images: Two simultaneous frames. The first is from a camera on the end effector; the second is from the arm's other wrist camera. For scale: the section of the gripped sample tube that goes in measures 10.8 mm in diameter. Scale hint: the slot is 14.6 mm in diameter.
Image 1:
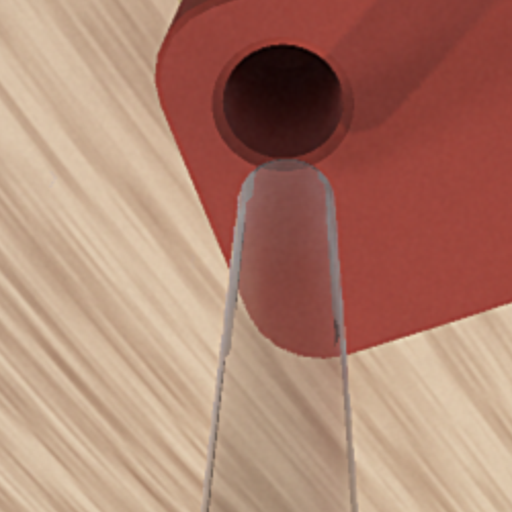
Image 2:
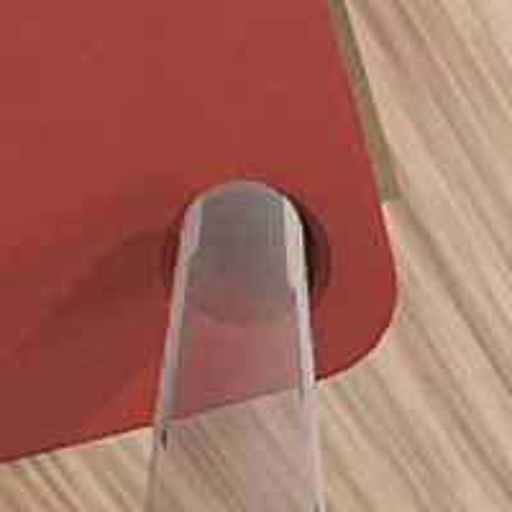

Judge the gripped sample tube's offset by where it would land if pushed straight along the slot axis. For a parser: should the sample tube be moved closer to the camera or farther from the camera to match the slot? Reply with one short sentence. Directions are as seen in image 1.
It should be moved closer to the camera.
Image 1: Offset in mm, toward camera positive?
-8 mm
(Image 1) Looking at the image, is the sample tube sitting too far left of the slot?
No
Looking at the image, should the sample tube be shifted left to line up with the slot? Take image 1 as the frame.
Yes
